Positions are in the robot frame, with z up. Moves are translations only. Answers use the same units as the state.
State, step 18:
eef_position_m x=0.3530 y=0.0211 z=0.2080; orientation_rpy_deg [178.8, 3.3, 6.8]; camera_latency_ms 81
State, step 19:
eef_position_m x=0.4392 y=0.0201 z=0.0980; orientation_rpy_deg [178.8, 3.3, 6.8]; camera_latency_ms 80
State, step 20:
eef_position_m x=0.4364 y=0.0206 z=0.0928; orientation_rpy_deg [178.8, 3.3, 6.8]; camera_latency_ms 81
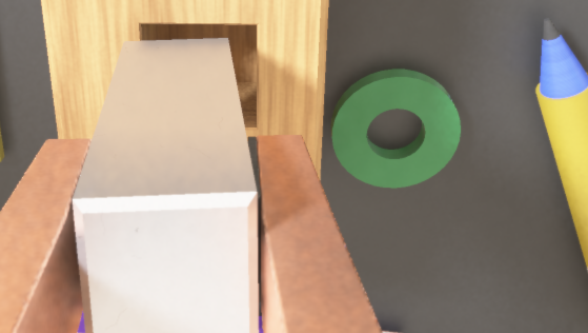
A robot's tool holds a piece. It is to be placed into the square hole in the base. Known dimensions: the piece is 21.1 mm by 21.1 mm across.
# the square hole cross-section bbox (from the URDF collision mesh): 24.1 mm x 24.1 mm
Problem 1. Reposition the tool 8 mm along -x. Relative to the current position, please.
x=-0.0080 y=0.0000 z=0.0000

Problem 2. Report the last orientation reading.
[178.8, 3.3, 6.8]

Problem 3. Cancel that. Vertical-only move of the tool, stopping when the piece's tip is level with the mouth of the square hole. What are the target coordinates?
x=0.4364 y=0.0206 z=0.0888
